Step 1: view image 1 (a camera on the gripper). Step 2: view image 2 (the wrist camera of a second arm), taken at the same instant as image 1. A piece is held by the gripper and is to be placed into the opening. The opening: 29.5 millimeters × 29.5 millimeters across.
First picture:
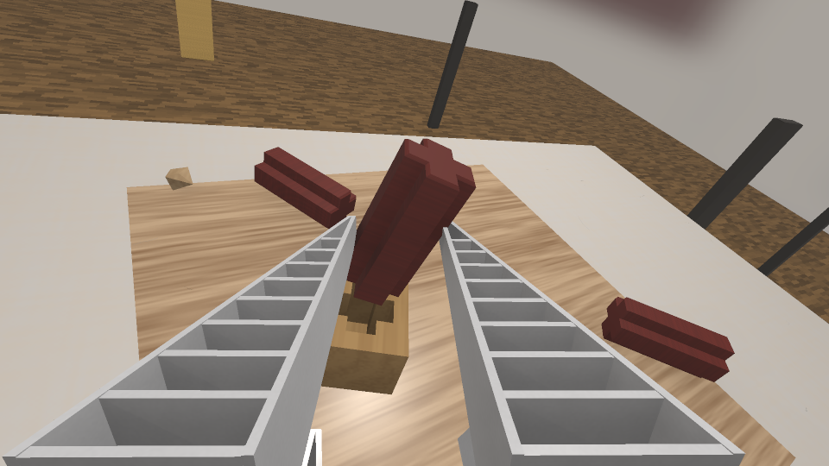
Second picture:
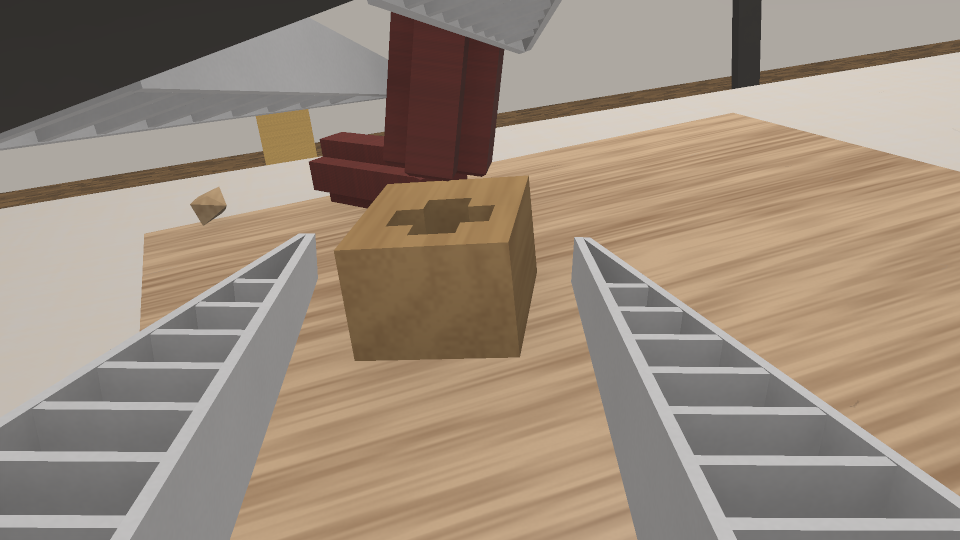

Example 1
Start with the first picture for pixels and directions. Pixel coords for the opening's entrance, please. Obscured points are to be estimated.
(363, 307)
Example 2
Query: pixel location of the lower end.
(369, 278)
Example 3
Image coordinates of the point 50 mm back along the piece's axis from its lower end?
(418, 199)
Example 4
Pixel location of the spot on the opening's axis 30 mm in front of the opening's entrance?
(375, 262)
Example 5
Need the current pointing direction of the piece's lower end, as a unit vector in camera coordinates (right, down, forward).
[-0.45, 0.70, 0.56]
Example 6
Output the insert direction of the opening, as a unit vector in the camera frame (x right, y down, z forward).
[-0.26, 0.75, 0.61]
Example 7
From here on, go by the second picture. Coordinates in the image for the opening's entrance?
(441, 215)
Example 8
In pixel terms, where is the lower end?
(438, 164)
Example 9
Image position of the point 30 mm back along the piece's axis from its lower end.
(446, 58)
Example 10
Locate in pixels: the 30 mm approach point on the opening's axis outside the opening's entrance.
(427, 111)
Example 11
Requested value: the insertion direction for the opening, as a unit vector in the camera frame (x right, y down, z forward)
[0.11, 0.92, 0.39]
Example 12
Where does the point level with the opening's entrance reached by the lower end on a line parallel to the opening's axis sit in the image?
(444, 208)
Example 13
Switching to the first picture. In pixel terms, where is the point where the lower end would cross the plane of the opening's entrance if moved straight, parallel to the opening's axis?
(363, 297)
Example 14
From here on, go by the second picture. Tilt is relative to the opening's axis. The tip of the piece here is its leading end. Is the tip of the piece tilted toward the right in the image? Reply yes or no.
no
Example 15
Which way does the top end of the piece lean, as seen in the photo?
Right
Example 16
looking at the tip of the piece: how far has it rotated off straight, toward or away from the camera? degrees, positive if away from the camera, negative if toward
+2°
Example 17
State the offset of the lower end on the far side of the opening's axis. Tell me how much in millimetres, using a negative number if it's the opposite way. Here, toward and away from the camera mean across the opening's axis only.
6
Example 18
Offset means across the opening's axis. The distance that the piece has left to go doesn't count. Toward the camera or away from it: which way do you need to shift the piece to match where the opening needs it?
Toward
